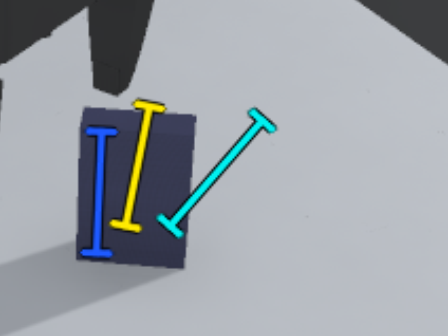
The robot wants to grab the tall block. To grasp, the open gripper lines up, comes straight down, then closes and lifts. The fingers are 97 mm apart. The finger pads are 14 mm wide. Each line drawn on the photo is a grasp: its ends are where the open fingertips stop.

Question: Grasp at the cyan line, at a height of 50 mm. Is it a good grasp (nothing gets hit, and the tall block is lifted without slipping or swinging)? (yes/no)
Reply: no
